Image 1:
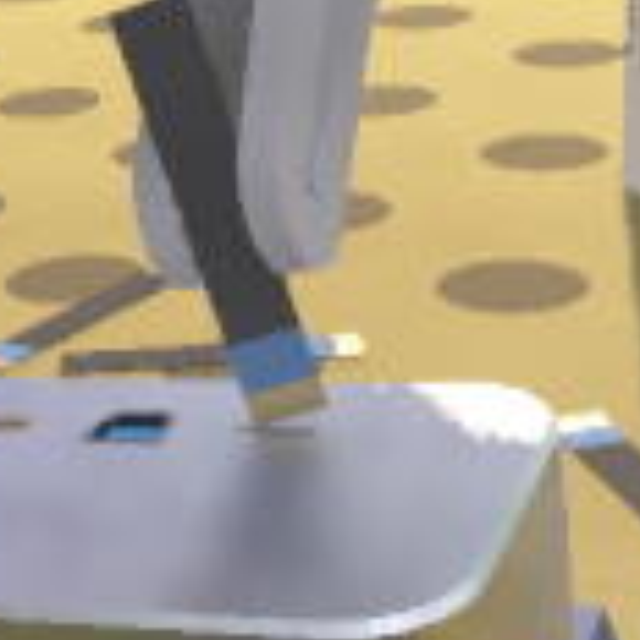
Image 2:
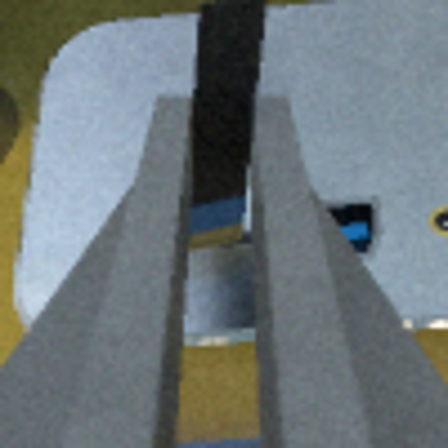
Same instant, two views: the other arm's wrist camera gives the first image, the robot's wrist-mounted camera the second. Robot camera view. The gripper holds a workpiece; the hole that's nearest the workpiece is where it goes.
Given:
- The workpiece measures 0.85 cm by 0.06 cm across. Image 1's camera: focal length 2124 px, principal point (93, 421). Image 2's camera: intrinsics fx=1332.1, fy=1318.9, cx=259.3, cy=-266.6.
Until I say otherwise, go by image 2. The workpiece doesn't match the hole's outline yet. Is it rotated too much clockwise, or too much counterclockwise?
It's rotated too much counterclockwise.
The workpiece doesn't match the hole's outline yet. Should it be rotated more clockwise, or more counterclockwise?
It should be rotated more clockwise.
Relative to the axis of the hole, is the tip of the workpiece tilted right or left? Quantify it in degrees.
11 deg left
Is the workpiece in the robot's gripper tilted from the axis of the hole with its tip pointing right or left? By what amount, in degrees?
11 deg left
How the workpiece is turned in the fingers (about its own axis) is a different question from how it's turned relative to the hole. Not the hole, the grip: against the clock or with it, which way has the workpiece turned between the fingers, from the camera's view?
against
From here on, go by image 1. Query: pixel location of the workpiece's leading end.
(291, 416)
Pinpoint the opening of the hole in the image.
(274, 429)
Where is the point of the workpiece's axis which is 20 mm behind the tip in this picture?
(234, 253)
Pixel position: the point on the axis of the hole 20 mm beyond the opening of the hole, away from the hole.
(253, 259)
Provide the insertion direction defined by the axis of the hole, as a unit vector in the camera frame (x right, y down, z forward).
[0.15, 0.92, 0.37]
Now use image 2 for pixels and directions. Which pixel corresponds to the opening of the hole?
(225, 238)
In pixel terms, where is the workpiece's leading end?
(212, 244)
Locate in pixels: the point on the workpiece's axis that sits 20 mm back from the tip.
(220, 152)
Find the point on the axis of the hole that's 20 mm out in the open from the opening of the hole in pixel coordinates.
(205, 155)
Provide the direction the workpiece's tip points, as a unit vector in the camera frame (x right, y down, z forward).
[-0.07, 0.83, 0.56]
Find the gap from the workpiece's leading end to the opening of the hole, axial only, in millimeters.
1.0
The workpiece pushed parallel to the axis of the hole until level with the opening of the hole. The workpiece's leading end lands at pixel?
(213, 248)
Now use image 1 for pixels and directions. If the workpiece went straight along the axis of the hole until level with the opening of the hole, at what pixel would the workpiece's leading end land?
(292, 425)
